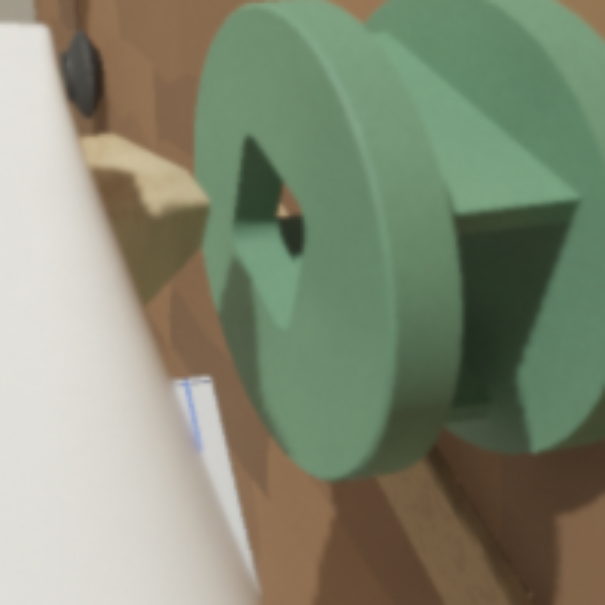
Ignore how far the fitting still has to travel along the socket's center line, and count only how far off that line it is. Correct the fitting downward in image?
Yes
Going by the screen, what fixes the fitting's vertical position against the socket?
Bring it lower
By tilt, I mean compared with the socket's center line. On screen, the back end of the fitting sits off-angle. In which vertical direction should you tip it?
Up
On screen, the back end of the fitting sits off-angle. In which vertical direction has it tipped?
Down
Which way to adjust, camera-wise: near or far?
Near.
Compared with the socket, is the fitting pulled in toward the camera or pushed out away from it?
Pushed out
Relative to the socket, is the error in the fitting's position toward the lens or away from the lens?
Away from the lens
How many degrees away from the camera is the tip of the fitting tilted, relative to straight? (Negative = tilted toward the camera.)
9.9°
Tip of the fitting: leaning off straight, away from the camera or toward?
Away
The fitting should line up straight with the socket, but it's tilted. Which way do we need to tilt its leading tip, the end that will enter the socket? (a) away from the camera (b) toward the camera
b
